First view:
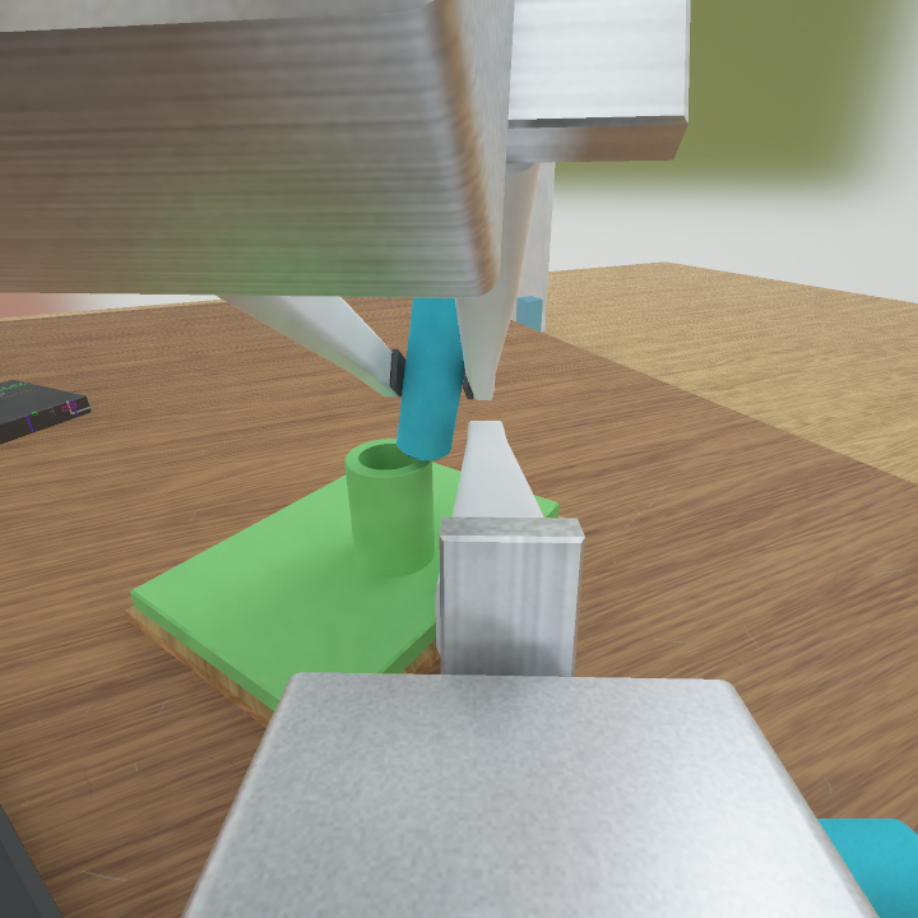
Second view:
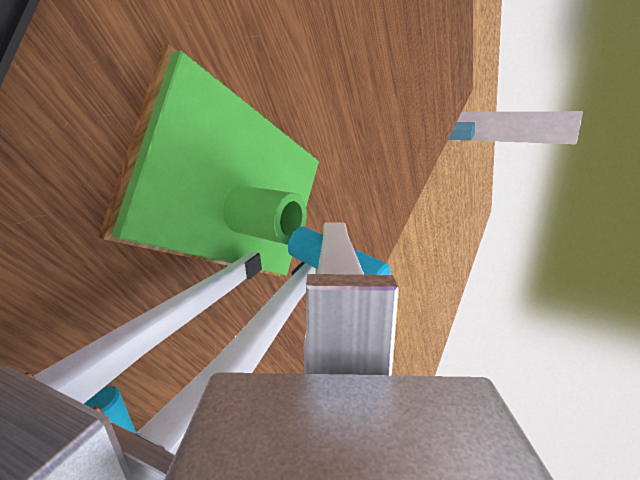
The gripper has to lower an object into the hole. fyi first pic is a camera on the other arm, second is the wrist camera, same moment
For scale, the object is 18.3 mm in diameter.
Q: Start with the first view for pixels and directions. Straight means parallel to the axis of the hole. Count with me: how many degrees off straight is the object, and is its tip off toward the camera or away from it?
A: 6 degrees, away from the camera.

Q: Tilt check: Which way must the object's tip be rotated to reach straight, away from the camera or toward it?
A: The tip must be rotated 6° toward the camera.

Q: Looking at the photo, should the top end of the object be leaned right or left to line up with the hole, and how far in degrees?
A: Left, 9°

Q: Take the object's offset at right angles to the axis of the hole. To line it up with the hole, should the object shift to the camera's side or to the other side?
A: the other side

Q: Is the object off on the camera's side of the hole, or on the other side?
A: the camera's side

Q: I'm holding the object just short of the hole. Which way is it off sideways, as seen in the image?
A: Right.

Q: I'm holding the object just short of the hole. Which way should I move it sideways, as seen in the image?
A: Left.
